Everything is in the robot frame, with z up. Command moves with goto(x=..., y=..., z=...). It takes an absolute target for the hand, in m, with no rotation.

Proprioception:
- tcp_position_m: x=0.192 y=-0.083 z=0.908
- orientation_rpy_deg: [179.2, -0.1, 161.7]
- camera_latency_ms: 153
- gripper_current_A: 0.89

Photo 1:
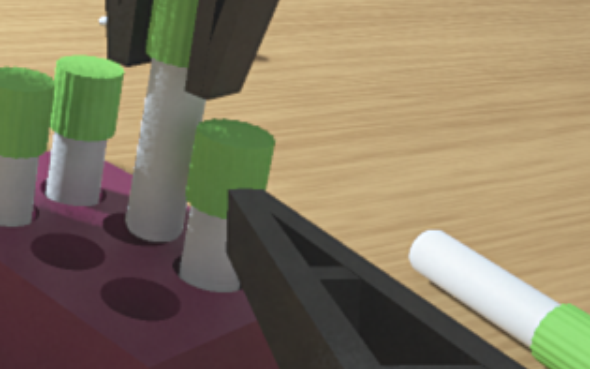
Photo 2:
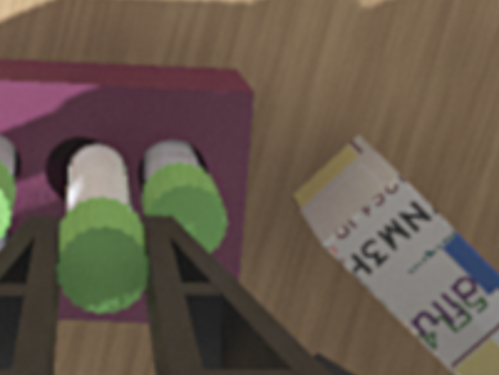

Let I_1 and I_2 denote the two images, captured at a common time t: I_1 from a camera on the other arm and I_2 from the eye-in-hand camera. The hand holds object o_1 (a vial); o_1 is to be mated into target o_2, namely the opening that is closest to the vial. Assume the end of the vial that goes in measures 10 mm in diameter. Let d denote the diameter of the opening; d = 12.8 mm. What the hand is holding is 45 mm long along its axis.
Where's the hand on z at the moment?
0.908
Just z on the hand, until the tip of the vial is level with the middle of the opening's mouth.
goto(x=0.192, y=-0.083, z=0.907)
